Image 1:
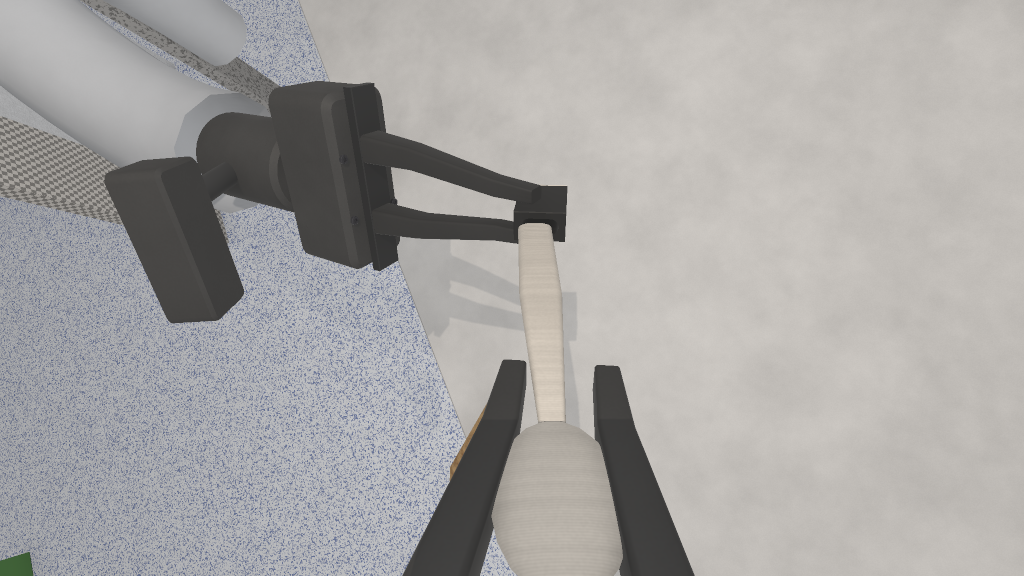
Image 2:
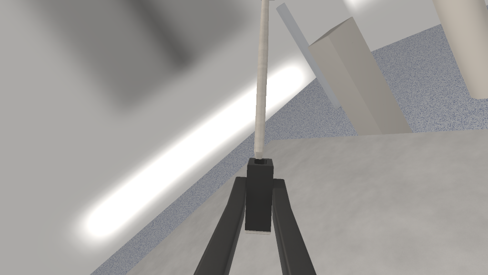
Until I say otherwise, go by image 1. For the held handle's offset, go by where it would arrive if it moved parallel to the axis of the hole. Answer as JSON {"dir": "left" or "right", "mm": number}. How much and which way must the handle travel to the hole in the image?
{"dir": "right", "mm": 2.2}

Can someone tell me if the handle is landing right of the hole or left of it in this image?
It's landing left of it.

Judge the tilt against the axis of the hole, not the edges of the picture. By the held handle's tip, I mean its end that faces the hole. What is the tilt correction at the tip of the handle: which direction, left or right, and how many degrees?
Right, 6°

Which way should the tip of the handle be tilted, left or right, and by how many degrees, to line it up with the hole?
Right, 6 degrees

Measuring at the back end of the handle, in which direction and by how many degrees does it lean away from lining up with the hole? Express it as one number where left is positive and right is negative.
-6°

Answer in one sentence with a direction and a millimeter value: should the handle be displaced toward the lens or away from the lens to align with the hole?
It should be displaced 0.8 mm away from the lens.

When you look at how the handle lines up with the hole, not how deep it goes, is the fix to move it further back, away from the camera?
Yes
